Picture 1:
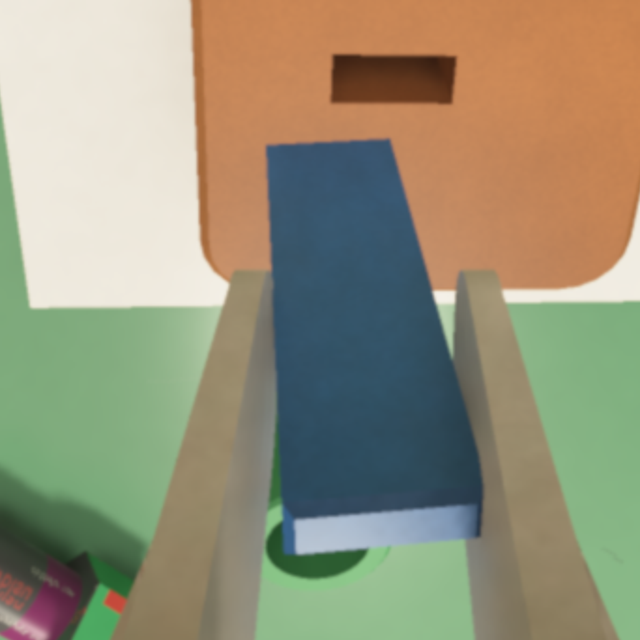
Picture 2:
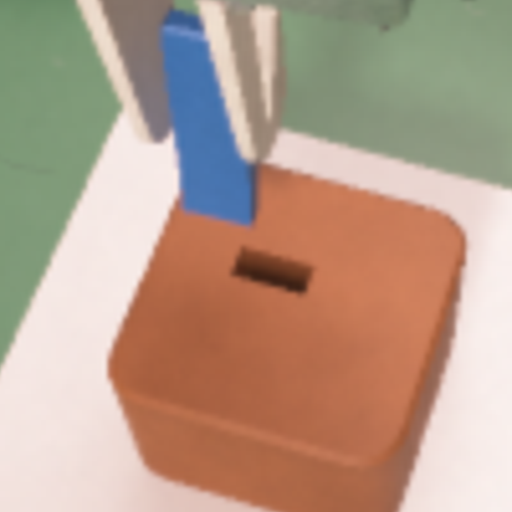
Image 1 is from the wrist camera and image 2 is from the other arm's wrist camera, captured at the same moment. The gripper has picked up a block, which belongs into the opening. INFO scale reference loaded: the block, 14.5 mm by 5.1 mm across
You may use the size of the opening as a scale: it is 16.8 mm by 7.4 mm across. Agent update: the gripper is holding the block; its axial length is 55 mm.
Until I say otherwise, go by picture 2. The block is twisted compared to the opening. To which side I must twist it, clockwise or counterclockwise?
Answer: Clockwise
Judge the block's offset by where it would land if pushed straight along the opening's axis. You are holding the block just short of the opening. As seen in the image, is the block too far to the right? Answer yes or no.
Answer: No
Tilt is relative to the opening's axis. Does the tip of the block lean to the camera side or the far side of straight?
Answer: It leans to the camera side, by 2°.
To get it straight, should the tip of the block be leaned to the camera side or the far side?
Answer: Lean it 2° to the far side.
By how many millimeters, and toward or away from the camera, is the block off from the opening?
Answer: 4 mm away from the camera.
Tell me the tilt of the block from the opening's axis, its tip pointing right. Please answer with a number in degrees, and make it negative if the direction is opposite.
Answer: -3
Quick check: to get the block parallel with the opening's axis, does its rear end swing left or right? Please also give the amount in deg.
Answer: 3 deg left
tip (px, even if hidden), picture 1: (328, 157)
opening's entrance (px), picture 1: (393, 79)
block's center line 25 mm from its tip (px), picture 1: (347, 280)
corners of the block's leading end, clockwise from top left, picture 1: (273, 147), (381, 141), (381, 166), (274, 172)
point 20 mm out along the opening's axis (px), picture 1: (410, 155)
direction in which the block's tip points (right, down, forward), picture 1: [-0.11, -0.45, 0.89]
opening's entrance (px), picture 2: (272, 270)
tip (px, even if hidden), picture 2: (221, 211)
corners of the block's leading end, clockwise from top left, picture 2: (193, 197), (254, 212), (249, 225), (188, 210)
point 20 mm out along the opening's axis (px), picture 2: (267, 221)
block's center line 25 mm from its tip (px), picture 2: (214, 135)
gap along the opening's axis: 20 mm
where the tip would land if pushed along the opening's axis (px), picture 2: (229, 260)
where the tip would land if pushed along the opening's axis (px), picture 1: (321, 81)
